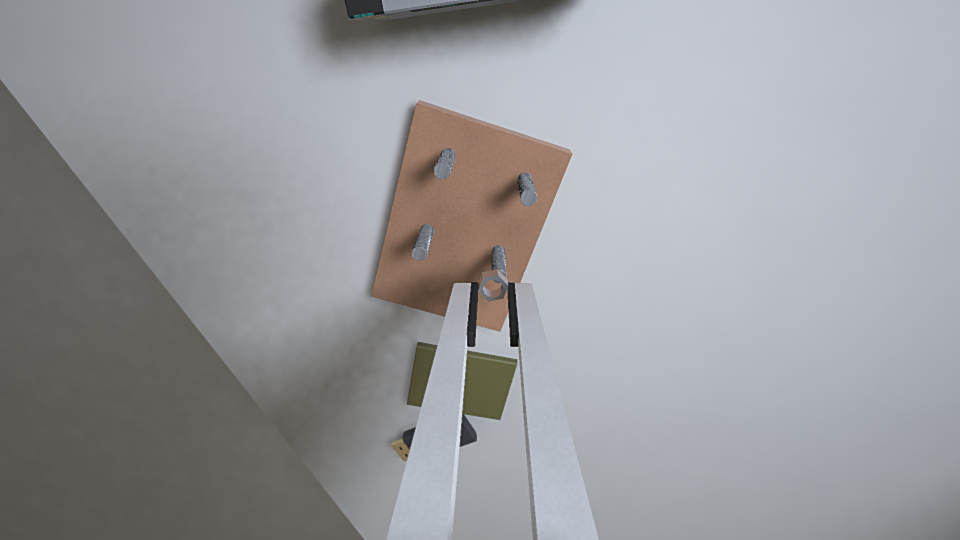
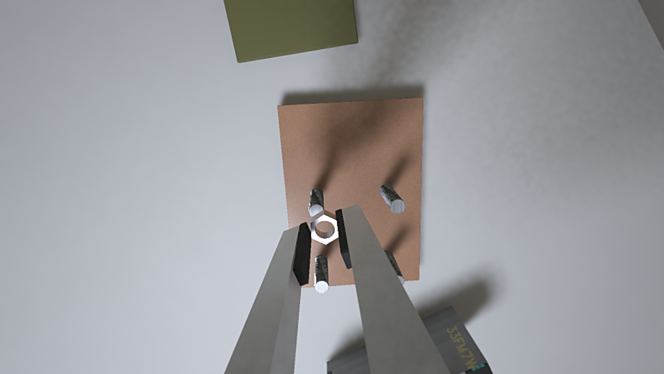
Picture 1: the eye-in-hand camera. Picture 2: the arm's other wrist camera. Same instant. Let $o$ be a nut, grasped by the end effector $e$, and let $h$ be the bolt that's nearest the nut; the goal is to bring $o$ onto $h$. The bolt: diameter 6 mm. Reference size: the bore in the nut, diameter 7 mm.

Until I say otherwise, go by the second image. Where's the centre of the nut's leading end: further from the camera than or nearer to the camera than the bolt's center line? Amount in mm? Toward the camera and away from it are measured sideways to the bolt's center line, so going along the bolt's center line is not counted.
further, 1.5 mm
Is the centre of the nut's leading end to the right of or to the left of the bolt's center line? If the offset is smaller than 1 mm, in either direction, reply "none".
right
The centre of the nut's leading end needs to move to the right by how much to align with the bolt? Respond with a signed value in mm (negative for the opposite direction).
-3.3
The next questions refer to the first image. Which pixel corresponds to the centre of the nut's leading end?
(492, 282)
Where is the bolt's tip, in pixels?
(499, 277)
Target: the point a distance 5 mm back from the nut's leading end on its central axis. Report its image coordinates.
(493, 288)
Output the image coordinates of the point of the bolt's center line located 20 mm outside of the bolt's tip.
(499, 304)
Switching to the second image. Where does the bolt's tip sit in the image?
(316, 211)
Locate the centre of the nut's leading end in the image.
(325, 223)
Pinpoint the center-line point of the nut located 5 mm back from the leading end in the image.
(324, 229)
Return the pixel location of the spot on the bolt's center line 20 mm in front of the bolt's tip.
(315, 232)
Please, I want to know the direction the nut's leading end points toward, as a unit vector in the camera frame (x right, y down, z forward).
[-0.01, -0.31, 0.95]
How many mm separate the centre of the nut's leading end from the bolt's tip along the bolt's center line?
8.5 mm
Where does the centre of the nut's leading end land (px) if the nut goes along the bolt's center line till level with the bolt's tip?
(324, 215)
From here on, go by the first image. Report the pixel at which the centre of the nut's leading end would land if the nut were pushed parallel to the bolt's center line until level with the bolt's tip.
(492, 271)
